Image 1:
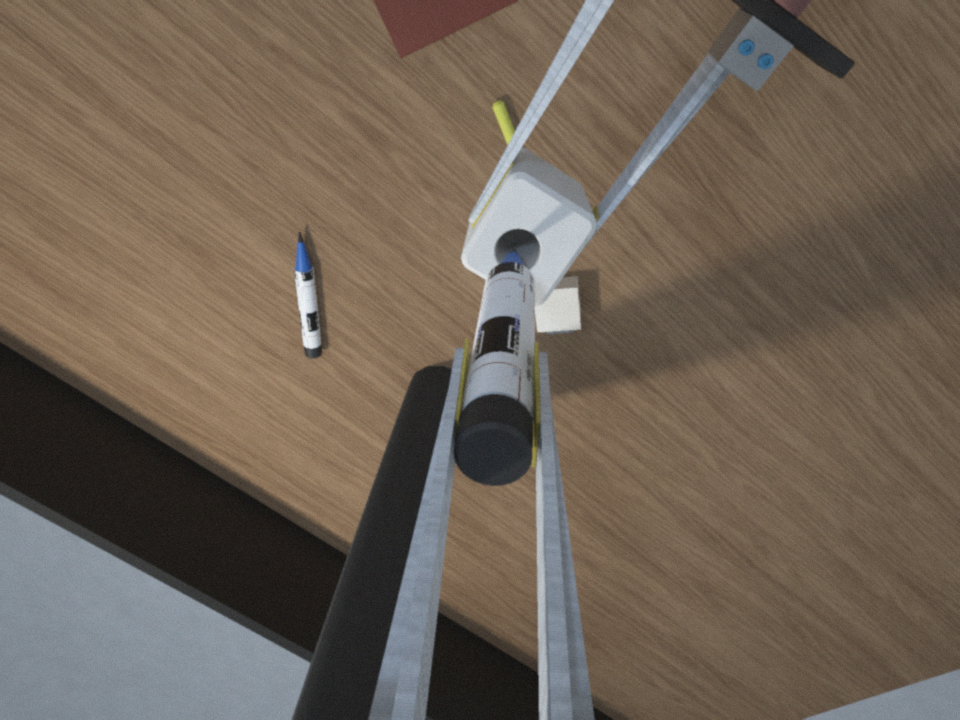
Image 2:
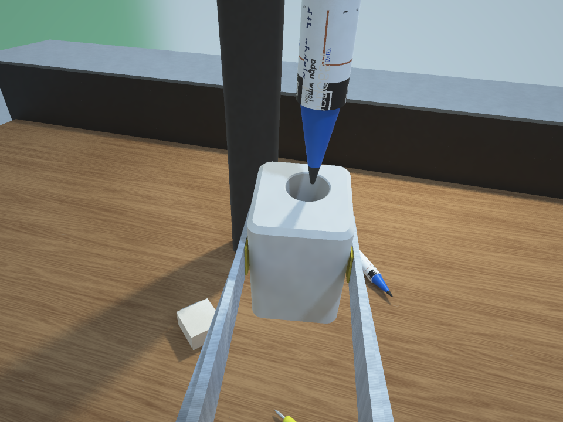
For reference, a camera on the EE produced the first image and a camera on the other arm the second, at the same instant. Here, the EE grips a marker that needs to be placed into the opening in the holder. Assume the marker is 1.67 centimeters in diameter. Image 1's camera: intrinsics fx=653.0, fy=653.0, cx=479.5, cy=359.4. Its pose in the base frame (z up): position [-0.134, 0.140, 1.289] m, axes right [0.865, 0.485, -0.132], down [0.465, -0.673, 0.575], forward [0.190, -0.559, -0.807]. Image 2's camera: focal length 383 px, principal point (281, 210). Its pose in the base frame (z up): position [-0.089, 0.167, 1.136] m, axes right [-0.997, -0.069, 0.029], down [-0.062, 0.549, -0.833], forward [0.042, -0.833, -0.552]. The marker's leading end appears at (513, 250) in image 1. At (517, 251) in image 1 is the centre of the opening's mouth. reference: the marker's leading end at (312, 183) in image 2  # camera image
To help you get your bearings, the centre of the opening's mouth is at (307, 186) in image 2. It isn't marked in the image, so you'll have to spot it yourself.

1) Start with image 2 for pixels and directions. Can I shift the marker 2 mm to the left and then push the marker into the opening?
Not yet. Swing the marker's back end 2 deg toward the viewer, pivoting on its leading end. Then make that move, and guide it straight in.
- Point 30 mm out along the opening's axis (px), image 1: (517, 278)
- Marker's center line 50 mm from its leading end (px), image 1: (508, 303)
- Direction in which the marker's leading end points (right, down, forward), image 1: [0.08, -0.48, 0.87]
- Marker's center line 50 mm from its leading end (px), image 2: (325, 52)
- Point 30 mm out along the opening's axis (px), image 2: (313, 118)
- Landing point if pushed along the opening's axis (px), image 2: (312, 186)
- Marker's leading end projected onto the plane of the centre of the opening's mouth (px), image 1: (513, 249)
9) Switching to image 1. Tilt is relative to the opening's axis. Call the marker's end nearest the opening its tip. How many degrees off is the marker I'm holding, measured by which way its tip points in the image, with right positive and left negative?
2°
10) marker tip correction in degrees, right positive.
-2
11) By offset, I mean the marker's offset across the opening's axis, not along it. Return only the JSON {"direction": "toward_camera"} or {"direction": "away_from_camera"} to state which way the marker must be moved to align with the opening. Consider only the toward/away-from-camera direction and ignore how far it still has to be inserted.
{"direction": "away_from_camera"}
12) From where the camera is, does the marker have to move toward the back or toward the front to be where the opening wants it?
back
